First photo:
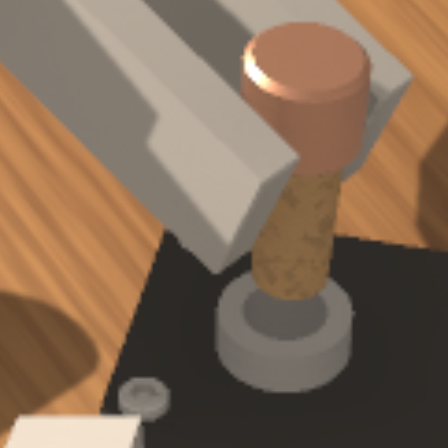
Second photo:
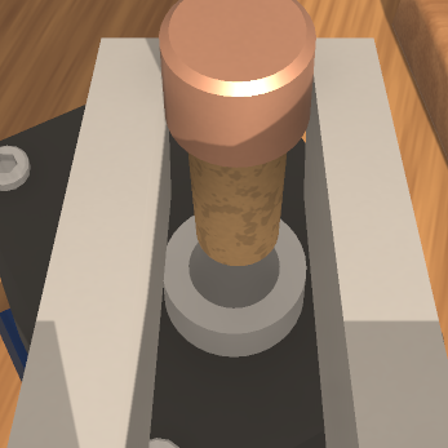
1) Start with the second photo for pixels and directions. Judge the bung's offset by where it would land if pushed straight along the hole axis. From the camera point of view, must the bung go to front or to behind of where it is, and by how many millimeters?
To front, 0.9 mm
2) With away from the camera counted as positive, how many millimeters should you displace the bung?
-0.9 mm
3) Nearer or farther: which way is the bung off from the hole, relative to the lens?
Farther
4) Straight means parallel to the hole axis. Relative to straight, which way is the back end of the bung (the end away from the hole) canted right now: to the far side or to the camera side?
Far side
